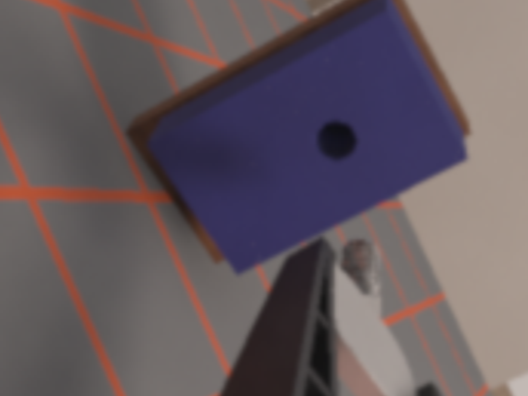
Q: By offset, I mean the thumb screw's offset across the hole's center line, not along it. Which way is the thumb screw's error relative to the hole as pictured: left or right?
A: Right
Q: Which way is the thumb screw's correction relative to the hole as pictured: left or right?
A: Left
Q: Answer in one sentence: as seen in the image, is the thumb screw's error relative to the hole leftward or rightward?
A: Its error is rightward.
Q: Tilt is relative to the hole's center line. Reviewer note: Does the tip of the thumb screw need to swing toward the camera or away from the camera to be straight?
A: The tip needs to swing 2° away from the camera.
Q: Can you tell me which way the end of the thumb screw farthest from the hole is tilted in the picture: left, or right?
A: Right
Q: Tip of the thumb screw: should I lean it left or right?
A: Right.
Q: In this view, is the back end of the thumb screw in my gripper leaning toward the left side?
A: No
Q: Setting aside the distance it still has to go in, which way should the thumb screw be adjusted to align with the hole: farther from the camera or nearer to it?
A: Nearer
